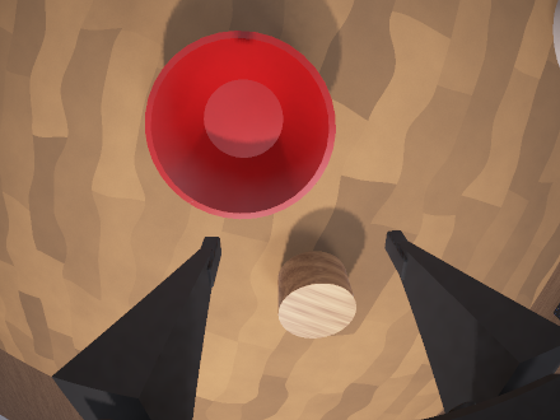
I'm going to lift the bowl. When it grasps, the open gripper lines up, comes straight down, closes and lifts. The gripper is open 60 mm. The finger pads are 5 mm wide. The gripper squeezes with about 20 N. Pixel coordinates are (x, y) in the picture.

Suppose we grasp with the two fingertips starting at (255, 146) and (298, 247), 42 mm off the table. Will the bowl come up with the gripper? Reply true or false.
false
